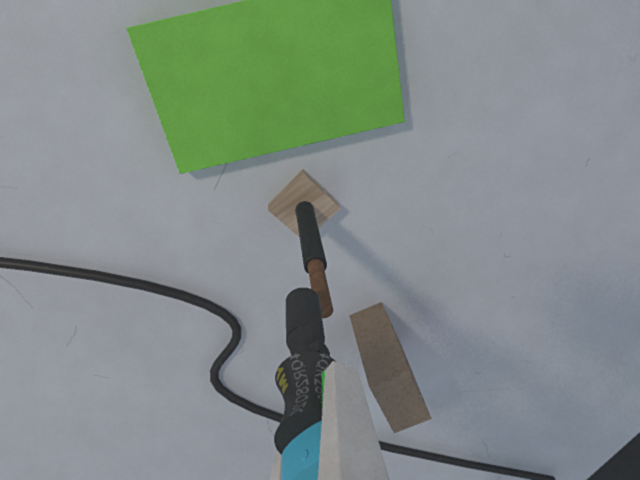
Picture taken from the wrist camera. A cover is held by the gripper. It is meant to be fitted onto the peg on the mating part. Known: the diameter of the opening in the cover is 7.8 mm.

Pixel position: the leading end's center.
(302, 301)
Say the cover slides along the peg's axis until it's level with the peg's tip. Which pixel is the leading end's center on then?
(302, 297)
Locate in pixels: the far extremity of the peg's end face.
(325, 318)
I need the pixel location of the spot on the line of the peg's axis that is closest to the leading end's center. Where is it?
(325, 315)
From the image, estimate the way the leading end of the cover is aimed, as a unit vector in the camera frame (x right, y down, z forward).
[-0.07, -0.43, 0.90]
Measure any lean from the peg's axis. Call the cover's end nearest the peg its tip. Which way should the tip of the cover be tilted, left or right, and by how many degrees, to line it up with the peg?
Left, 2 degrees
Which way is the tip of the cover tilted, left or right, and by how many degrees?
Right, 2 degrees
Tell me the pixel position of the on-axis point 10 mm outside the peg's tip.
(327, 327)
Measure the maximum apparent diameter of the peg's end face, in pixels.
19
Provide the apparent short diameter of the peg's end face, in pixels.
15
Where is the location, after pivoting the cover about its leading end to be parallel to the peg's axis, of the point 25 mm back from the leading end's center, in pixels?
(308, 346)
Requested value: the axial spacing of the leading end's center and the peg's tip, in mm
3
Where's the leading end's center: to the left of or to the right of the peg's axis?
left
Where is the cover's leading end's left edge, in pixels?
(285, 303)
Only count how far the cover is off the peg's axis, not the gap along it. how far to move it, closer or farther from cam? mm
farther, 8 mm
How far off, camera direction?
8 mm too close to the camera.
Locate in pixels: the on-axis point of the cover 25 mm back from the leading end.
(306, 346)
